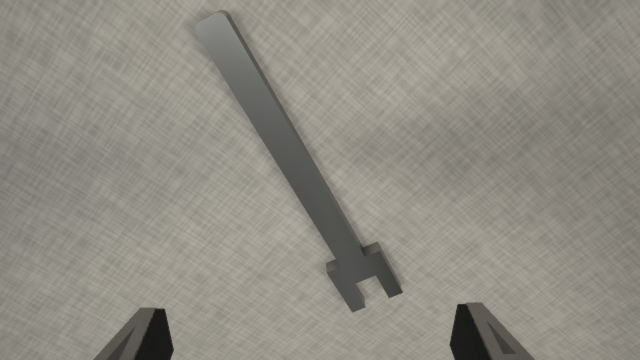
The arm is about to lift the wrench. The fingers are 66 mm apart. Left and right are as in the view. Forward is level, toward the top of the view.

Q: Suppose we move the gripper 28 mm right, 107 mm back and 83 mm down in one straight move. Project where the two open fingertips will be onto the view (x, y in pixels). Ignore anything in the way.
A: (303, 355) and (431, 353)

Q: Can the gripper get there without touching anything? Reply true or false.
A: true

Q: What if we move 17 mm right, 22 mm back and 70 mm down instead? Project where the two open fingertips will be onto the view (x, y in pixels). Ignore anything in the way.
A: (270, 234) and (435, 231)

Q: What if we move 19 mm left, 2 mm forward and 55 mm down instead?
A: (158, 202) and (352, 199)

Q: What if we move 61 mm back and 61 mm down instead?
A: (233, 323) and (390, 321)

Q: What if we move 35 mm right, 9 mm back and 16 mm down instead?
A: (318, 305) and (554, 301)
